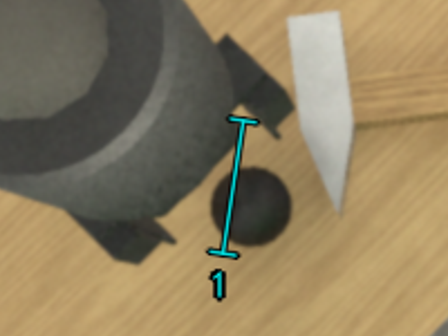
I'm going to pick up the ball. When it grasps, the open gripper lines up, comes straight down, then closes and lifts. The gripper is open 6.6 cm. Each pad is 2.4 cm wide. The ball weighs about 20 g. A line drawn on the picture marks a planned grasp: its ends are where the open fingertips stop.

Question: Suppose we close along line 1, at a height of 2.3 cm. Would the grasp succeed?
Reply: Yes
